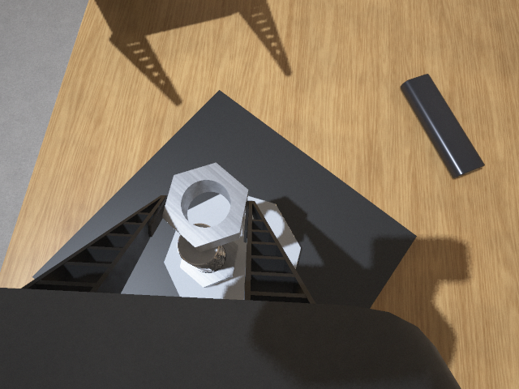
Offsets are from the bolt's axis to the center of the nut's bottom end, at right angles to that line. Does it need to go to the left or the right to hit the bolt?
left

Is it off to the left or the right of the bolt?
right

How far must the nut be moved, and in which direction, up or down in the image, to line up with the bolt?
17 mm down

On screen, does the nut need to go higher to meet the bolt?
No

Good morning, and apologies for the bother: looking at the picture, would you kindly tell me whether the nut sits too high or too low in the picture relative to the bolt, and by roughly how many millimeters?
Too high, by 17 mm
